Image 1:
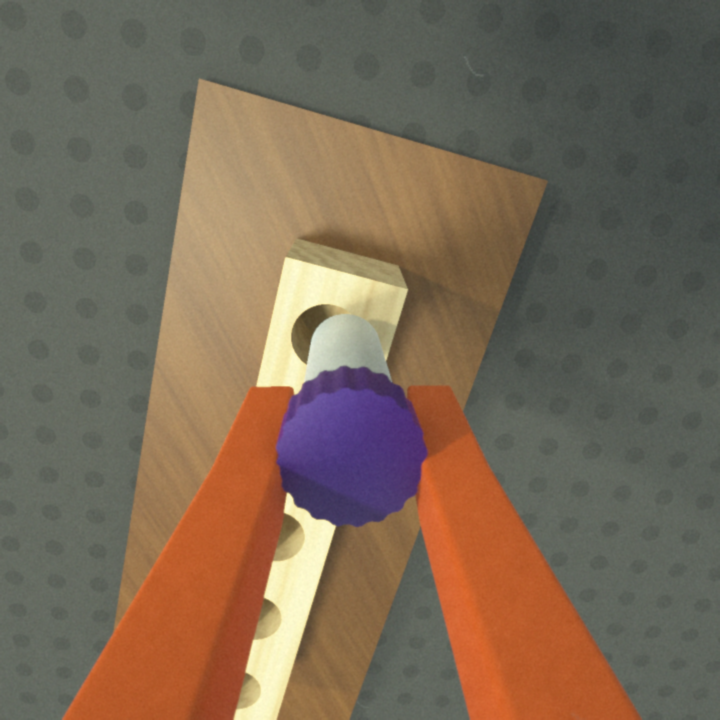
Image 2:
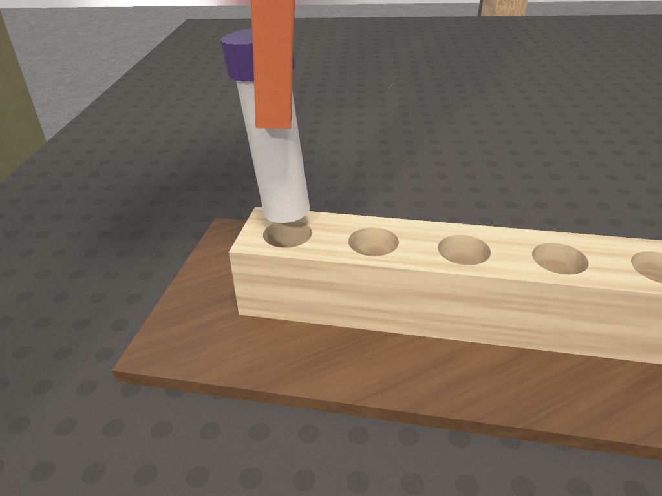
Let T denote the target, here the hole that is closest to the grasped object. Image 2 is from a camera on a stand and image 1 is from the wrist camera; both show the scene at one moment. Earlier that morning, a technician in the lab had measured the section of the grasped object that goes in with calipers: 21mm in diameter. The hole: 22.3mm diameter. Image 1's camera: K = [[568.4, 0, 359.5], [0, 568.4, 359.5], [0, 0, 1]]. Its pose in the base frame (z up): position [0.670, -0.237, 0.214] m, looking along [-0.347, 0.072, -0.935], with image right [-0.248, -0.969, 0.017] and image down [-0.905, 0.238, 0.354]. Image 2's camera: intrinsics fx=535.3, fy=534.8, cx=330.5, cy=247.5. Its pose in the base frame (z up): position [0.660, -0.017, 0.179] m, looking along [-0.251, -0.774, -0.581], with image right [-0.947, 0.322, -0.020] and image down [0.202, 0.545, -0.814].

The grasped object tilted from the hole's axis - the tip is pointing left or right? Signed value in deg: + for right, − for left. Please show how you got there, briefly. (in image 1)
Tip at (345, 347)
50 mm back along its center line: (348, 404)
If it were straight, that would be at (344, 422)
The difference has a component of 3.2 px right
At about 4.54 px/mm, that's 3.2 / 4.54 = 0.7 mm
Its back end leans asin(0.7 / 50) = 1° that way, so its tip points left
Answer: -1

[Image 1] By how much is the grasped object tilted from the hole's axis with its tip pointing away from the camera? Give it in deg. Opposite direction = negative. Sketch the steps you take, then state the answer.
Tip at (345, 347)
50 mm back along its center line: (348, 404)
If it were straight, that would be at (344, 422)
The difference has a component of 17.9 px towards the camera
At about 4.1 px/mm, that's 17.9 / 4.1 = 4.4 mm
Its back end leans asin(4.4 / 50) = 5° that way, so its tip points away from the camera
Answer: 5

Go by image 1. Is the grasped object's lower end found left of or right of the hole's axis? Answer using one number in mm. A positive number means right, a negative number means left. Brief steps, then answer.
Tip at (345, 347), hole at (326, 338)
Gap along the axis ≈ 7.5 mm
Pushed straight in, it lands at (345, 339)
Its miss has a component of 19.5 px right
Scale that way ≈ 3.17 px/mm
Offset = 19.5 / 3.17 = 6.2 mm
Answer: 6.2
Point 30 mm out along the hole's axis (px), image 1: (321, 374)
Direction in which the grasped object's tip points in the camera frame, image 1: [-0.04, -0.27, 0.96]
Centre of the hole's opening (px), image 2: (287, 233)
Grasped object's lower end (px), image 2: (287, 212)
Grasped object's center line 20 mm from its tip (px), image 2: (280, 172)
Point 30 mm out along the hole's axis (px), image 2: (282, 174)
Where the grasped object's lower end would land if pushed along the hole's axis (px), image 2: (288, 226)
